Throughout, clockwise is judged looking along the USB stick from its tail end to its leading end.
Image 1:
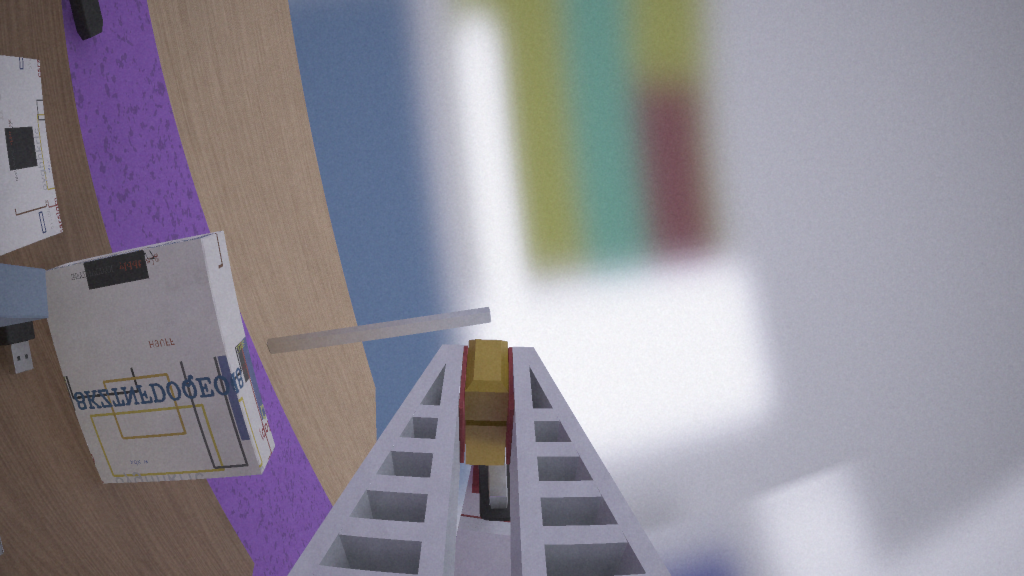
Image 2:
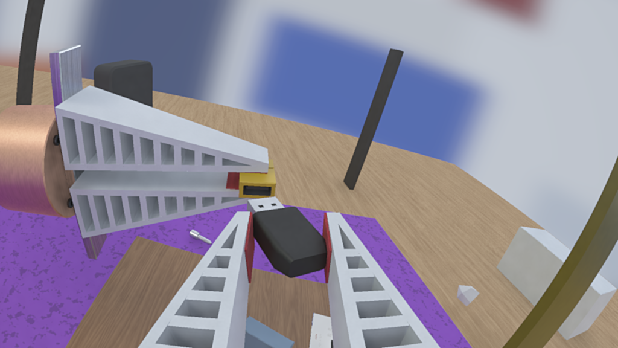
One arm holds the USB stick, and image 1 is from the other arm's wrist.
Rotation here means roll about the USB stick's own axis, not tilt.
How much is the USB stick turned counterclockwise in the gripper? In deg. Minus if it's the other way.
-9

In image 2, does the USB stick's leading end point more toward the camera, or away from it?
away

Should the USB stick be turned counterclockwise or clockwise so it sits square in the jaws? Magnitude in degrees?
9° counterclockwise
